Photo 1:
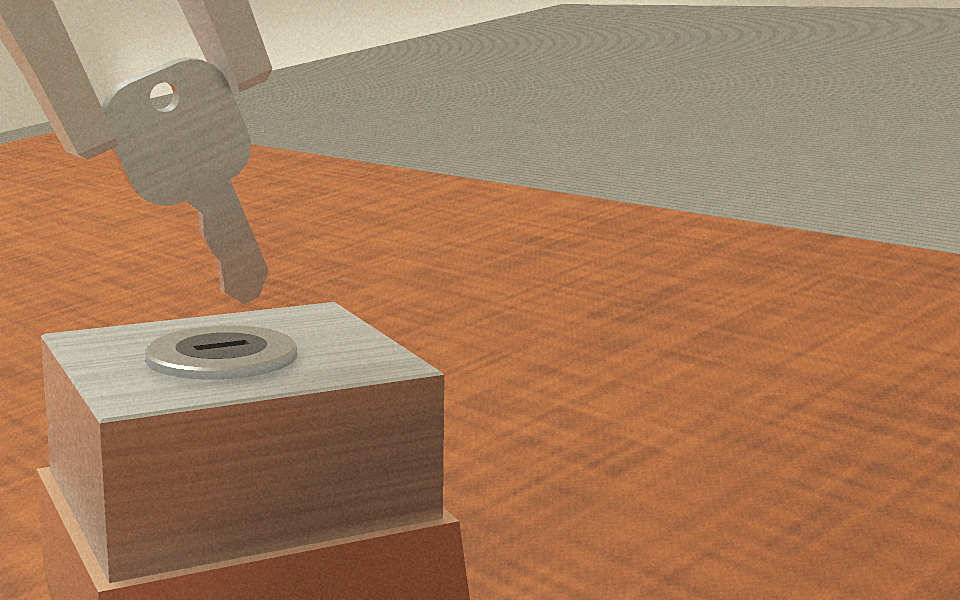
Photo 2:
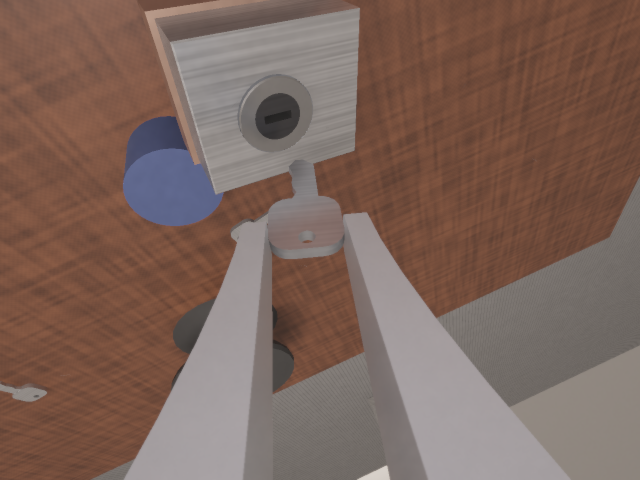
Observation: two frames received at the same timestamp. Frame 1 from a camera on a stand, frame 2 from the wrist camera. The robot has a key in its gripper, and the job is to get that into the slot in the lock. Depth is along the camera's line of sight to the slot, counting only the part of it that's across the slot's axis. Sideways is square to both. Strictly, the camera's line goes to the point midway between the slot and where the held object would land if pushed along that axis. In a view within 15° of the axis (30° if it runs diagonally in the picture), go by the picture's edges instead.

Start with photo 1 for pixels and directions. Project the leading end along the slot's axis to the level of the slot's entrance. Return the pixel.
(251, 363)
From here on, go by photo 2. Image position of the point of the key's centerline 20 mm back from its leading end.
(303, 206)
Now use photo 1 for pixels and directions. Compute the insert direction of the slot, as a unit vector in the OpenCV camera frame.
[-0.02, 0.97, 0.26]
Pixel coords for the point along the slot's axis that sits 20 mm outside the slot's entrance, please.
(217, 219)
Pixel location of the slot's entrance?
(221, 345)
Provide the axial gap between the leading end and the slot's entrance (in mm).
10.0
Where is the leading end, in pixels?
(249, 298)
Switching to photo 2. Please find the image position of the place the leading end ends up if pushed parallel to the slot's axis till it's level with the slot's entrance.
(286, 147)
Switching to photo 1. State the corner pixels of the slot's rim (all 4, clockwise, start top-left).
(192, 346), (245, 340), (250, 344), (197, 350)
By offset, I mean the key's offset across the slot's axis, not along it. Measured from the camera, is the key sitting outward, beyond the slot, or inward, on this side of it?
Inward
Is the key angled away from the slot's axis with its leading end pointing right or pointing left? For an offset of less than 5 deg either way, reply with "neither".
right
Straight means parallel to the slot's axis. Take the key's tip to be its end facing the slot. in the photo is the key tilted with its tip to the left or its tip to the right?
right
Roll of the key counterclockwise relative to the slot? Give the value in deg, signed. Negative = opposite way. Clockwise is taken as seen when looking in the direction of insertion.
0
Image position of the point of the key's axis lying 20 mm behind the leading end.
(196, 177)
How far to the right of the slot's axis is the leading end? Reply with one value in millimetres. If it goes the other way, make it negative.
4.4
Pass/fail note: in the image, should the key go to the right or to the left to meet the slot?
To the left
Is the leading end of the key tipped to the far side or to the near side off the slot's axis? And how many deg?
7 deg to the far side
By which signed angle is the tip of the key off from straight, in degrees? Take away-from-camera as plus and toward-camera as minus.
+7°
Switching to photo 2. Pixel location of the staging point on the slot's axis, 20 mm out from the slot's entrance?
(307, 148)
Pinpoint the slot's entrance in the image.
(278, 117)
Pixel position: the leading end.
(299, 163)
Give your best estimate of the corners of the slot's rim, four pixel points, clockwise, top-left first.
(264, 116), (290, 109), (291, 117), (265, 124)
